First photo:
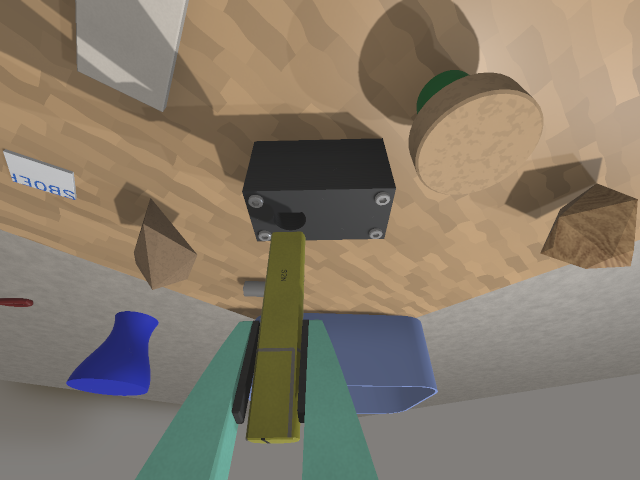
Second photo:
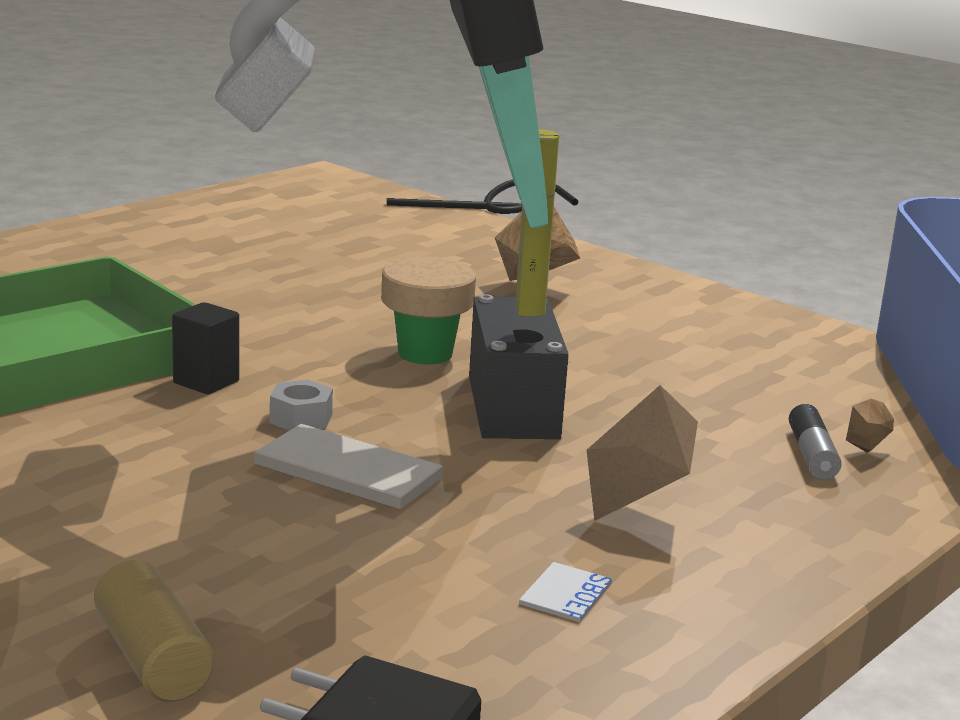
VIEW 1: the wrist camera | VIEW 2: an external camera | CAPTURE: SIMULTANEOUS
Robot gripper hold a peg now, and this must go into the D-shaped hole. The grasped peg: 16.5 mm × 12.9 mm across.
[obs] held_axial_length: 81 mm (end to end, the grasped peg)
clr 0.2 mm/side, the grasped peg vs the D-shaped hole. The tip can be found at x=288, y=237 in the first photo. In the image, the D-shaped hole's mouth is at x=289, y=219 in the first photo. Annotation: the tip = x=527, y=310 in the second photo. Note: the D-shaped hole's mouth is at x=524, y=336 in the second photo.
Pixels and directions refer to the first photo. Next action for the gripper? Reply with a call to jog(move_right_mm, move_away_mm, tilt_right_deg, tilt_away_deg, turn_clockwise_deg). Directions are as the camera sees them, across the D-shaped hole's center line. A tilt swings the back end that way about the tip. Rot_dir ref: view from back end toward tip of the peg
jog(-0.1, -0.1, 0, 0, 0)
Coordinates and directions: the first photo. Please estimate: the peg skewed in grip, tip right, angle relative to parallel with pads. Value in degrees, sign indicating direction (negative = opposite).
0
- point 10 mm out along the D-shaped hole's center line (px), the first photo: x=288, y=234
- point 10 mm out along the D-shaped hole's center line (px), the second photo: x=526, y=315
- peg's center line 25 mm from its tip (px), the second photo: x=531, y=257
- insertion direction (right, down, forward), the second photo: [-0.06, 0.92, 0.38]
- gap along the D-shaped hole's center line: 12.1 mm
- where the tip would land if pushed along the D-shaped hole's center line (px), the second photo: x=525, y=336
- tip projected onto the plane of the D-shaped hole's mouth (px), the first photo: x=289, y=219
